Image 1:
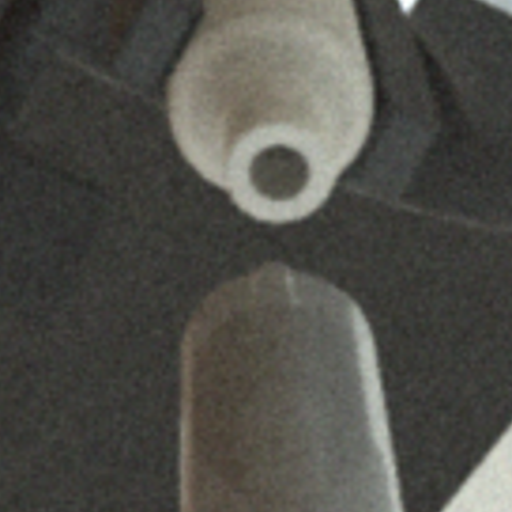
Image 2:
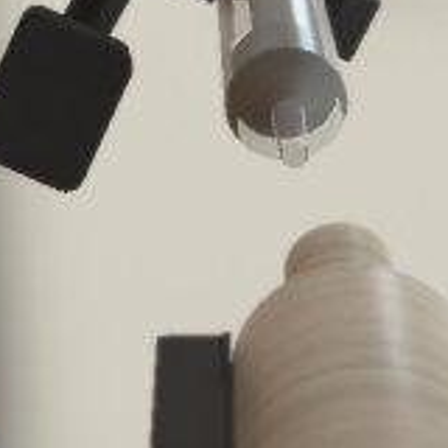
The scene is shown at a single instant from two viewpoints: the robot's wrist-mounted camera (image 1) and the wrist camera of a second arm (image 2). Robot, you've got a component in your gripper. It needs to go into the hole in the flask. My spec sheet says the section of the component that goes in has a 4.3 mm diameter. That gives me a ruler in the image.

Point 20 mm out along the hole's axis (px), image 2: (325, 173)

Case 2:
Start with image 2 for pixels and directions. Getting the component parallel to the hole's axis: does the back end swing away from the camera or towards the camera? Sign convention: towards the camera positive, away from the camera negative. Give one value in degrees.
1
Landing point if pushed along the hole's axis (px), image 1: (257, 148)
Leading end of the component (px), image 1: (271, 277)
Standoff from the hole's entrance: 26.9 mm
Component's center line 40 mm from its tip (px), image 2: (273, 26)

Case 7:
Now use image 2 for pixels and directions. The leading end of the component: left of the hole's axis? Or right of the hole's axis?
Left

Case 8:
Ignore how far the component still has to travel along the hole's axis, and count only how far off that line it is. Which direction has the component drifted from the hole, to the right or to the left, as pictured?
It has drifted to the left.

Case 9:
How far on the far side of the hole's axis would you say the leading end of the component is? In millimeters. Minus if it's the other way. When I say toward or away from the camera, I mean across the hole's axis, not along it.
1.0
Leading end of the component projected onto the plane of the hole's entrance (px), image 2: (307, 281)
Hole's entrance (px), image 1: (279, 172)
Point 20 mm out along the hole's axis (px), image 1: (291, 267)
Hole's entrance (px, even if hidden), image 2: (338, 269)
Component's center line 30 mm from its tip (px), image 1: (286, 461)

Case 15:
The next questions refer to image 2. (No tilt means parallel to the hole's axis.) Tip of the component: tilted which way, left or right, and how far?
2° to the right

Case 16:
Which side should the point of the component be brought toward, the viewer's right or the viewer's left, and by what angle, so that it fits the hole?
The viewer's left, 2°
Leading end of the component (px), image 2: (294, 155)
